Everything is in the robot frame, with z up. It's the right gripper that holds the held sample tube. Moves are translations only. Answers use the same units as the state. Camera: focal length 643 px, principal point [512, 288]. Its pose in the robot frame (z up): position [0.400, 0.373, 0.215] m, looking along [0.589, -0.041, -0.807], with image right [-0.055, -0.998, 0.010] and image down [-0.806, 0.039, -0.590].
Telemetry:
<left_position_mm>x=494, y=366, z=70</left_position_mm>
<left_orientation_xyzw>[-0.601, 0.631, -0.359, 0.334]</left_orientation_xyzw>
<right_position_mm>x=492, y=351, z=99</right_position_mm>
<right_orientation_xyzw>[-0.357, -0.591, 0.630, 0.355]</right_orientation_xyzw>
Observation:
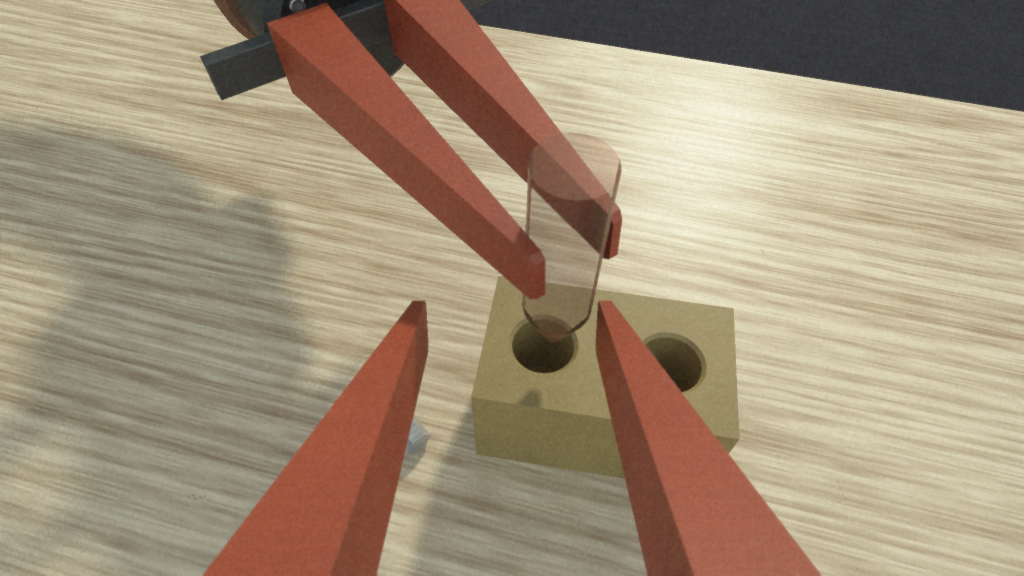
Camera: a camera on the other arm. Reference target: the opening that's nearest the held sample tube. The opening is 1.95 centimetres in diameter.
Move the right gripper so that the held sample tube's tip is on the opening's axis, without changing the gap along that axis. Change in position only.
x=4, y=2, z=0
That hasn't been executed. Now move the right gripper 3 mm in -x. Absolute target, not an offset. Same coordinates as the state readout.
x=489, y=351, z=99
